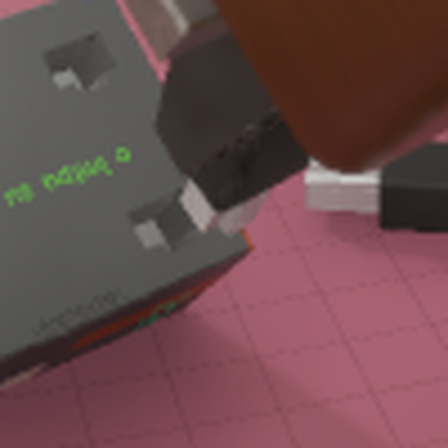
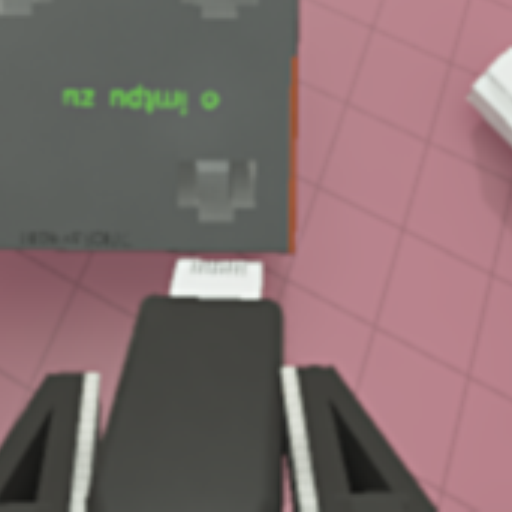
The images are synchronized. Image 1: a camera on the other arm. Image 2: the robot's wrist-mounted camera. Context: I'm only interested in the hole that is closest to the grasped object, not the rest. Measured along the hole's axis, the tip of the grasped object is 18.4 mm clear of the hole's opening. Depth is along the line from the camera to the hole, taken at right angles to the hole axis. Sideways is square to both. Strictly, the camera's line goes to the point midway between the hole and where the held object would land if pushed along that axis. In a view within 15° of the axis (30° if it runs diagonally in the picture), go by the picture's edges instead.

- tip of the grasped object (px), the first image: [220, 201]
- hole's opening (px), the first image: [165, 218]
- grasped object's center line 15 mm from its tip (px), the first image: [243, 160]
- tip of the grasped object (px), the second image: [220, 286]
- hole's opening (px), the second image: [216, 183]
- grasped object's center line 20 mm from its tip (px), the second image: [208, 368]
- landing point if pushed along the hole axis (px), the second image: [215, 213]
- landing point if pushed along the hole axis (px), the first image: [177, 242]

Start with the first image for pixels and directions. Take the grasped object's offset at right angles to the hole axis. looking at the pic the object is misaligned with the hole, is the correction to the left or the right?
to the left

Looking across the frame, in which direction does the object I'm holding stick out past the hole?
To the right.

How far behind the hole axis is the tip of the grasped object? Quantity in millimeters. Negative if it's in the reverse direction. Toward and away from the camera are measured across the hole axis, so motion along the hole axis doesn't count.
-1.5

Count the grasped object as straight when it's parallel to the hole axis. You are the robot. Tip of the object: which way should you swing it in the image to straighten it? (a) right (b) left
b

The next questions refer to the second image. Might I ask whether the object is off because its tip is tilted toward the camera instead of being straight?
No

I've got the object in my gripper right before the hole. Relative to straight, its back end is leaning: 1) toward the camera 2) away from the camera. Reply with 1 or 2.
1
